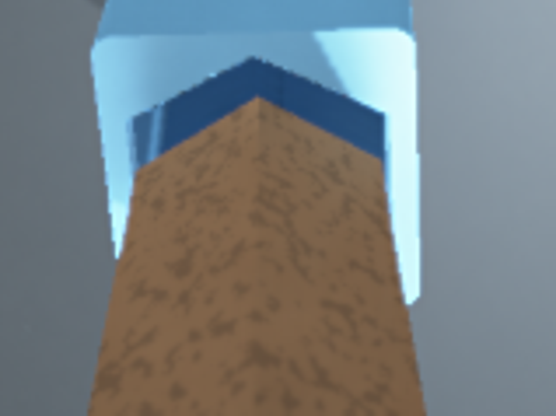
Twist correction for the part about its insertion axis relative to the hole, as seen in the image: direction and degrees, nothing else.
counterclockwise 2.1°
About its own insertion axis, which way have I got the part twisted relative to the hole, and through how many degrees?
Clockwise, through 2.1 degrees.
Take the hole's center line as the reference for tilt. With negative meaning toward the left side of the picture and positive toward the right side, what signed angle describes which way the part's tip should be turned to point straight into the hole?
+2.6°
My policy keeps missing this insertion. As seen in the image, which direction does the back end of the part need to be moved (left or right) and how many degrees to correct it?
Left, 2.6 degrees
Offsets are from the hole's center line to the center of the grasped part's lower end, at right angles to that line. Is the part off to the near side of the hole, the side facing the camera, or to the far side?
far
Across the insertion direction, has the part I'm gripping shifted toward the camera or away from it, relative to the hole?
It has shifted away from the camera.
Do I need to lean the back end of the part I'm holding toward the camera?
No.
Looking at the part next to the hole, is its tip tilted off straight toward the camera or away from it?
Its tip is tilted off away from the camera.
